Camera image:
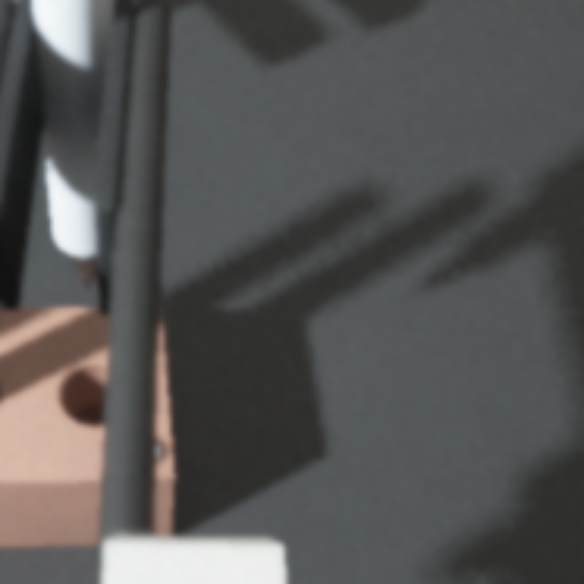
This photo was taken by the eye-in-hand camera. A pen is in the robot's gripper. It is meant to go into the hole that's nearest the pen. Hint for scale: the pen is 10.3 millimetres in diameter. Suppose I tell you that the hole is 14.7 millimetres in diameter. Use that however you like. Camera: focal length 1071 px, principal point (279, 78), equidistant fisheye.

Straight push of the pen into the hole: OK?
Yes. It's lined up and straight, so push it straight in.
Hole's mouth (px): (95, 393)
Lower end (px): (88, 288)
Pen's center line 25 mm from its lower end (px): (83, 203)
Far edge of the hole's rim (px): (93, 363)
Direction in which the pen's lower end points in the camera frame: [-0.10, 0.69, 0.71]
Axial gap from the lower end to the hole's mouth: 41.3 mm
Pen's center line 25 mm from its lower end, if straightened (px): (83, 203)
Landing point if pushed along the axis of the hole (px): (96, 393)
